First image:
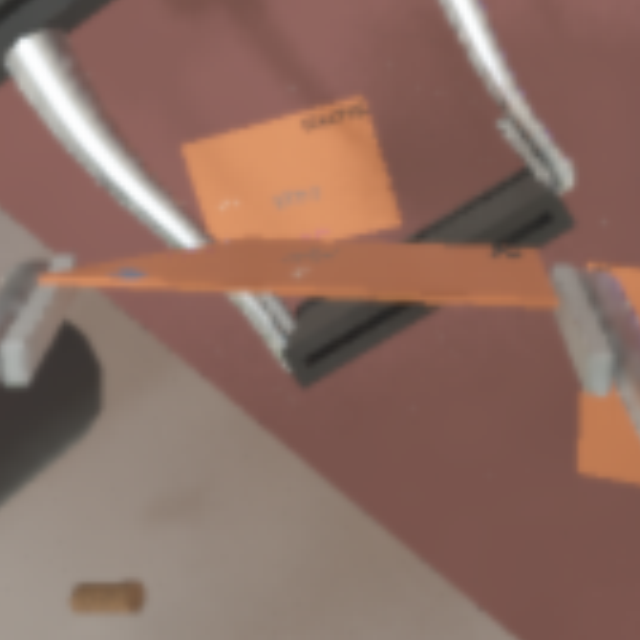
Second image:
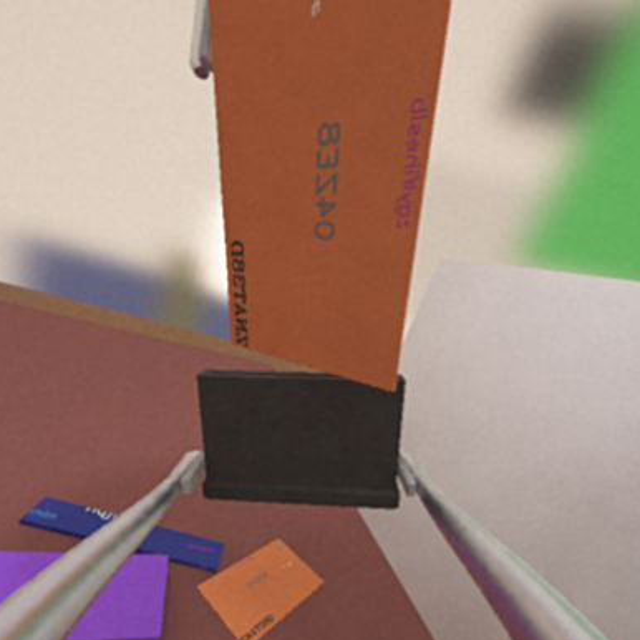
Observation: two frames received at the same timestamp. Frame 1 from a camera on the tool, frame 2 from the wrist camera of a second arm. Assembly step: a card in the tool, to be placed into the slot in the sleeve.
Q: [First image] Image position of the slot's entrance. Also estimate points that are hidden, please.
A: (427, 290)
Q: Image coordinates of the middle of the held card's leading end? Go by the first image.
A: (387, 244)
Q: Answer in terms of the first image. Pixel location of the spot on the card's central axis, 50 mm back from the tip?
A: (344, 264)
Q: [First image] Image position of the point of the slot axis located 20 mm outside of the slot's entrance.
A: (429, 312)
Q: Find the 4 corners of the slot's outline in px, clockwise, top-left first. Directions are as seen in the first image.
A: (303, 358), (547, 211), (553, 220), (309, 367)
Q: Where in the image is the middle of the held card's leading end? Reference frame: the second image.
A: (300, 364)
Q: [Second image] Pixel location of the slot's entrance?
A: (300, 374)
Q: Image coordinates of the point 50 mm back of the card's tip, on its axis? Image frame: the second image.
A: (305, 132)
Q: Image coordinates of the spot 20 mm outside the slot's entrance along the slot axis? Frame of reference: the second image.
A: (300, 306)
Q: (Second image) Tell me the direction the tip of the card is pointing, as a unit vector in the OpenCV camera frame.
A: [-0.03, 0.91, 0.42]
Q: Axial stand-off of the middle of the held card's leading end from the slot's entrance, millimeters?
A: 5.9 mm
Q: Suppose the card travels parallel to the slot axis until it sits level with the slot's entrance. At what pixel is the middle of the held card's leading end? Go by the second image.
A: (300, 385)
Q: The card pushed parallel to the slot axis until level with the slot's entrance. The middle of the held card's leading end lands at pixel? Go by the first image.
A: (388, 240)
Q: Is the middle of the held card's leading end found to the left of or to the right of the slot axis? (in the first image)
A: left
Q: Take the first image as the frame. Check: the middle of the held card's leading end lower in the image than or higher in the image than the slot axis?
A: higher
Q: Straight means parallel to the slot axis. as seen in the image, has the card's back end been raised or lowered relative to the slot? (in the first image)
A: it's been raised.
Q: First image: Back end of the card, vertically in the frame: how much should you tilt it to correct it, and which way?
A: 5°, down
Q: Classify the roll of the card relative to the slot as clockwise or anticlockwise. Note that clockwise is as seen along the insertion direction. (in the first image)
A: clockwise
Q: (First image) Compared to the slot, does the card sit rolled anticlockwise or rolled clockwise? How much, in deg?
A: clockwise, 33°
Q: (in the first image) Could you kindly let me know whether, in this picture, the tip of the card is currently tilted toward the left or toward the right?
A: The tip is tilted toward the right.
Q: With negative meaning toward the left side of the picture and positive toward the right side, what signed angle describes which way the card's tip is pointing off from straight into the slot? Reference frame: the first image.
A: +6°
